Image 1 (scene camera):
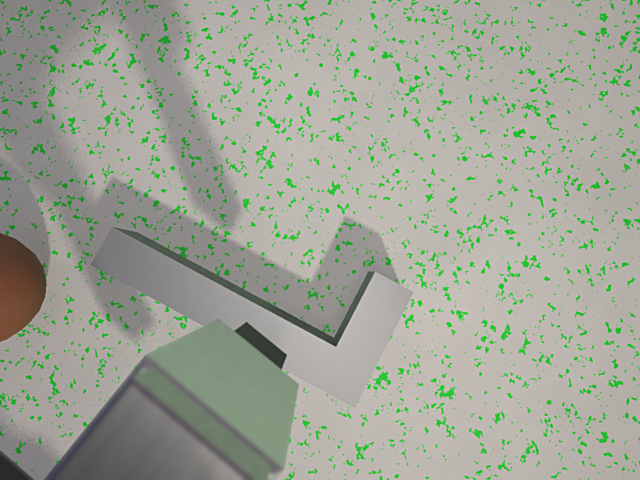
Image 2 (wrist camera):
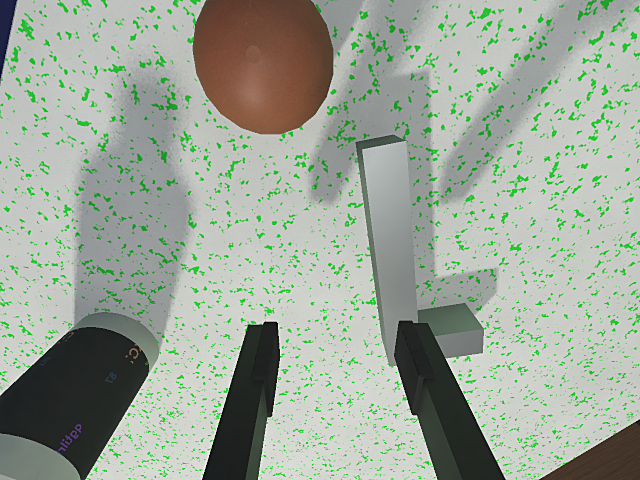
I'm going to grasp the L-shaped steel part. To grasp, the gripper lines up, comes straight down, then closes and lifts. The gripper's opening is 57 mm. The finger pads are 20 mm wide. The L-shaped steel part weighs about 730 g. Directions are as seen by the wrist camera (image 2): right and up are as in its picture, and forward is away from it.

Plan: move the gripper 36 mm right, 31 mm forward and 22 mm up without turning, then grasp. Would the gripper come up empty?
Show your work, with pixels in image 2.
Open fingertips: (346, 285) and (442, 284)
Their height above the table: 18 mm
Way in: clear.
The fingers overlap it by 8 mm from their tips.
Width at the pads: 24 mm
Once gripped, the pads press on it head-on.
Weight: about 730 g
Center of mass: (403, 279), 6 mm horizontally from the middle of where it's gripped
The pads can hold that.
Answer: No.

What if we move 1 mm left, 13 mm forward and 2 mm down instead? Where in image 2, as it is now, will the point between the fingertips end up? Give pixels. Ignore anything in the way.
(334, 334)
